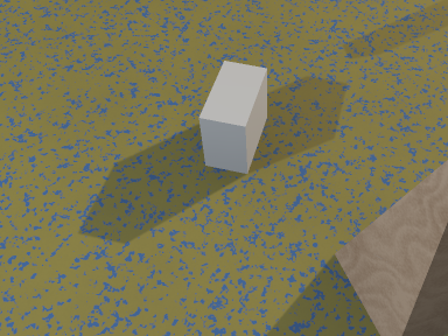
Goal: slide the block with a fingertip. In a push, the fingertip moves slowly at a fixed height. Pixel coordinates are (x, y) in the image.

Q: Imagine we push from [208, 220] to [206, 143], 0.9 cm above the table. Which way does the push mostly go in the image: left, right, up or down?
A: up

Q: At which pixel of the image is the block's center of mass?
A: [236, 117]

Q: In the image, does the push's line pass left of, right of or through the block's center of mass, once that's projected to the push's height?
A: Left of it

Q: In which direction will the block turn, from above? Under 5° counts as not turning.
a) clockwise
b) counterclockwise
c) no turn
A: a
